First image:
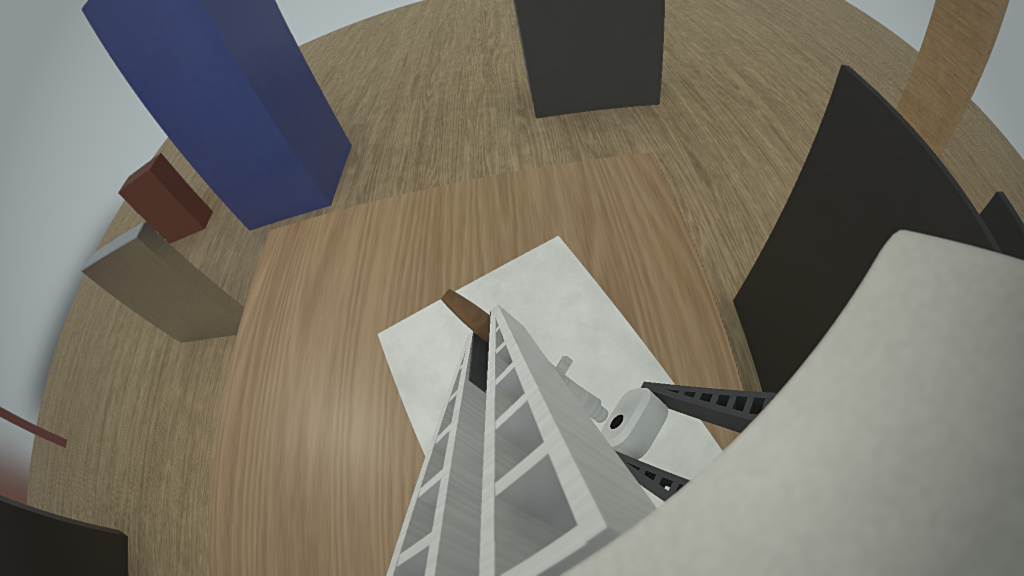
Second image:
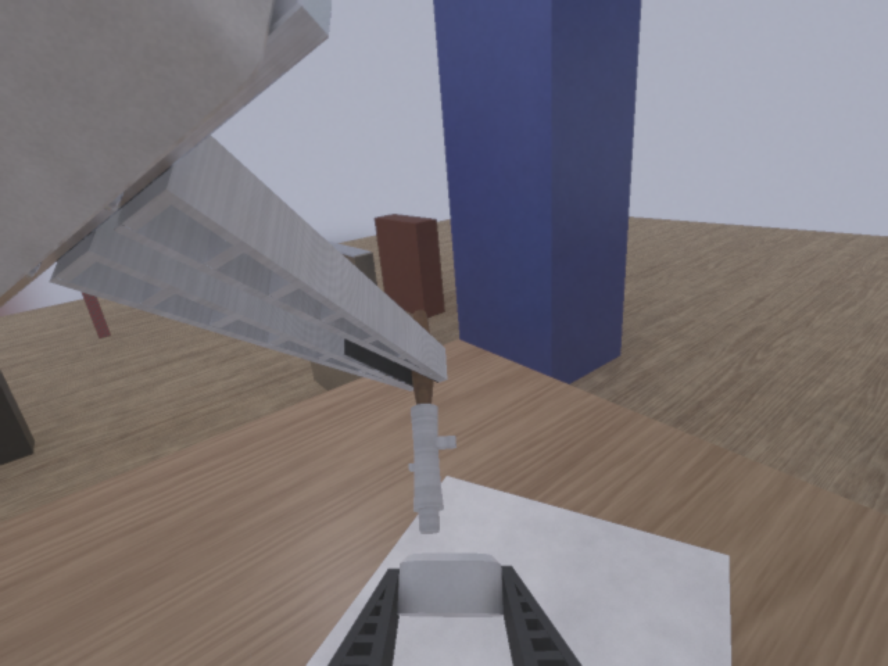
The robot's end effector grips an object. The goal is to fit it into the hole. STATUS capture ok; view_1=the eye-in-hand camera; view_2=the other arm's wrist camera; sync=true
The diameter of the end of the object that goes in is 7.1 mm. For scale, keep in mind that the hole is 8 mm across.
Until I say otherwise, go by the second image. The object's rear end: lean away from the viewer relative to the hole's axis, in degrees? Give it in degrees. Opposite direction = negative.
-3
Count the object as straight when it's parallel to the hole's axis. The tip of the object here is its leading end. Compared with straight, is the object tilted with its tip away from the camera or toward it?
It's tilted with its tip away from the camera.
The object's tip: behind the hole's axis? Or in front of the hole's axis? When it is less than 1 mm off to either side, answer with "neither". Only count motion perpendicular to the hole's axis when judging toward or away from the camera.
neither
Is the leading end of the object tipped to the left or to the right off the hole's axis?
right
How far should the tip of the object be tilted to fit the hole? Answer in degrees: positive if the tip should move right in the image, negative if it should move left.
-4°
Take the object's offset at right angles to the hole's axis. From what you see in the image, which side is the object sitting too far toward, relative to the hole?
The left
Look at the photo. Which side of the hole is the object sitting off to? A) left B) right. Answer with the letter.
A
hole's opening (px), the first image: [616, 421]
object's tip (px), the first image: [603, 416]
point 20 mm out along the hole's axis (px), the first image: [586, 396]
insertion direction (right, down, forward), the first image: [0.74, 0.67, 0.11]
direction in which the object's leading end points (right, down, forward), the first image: [0.75, 0.63, 0.19]
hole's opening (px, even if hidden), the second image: [436, 557]
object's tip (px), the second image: [429, 532]
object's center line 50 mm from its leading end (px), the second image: [423, 392]
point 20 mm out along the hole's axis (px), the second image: [437, 493]
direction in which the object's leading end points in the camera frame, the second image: [0.06, 0.86, -0.51]
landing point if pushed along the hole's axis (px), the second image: [429, 557]
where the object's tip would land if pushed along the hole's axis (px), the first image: [614, 426]
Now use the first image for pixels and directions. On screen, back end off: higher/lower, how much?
Lower, 3°
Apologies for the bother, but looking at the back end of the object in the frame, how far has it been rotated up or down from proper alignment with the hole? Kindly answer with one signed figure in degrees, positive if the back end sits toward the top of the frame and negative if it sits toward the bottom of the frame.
-3°
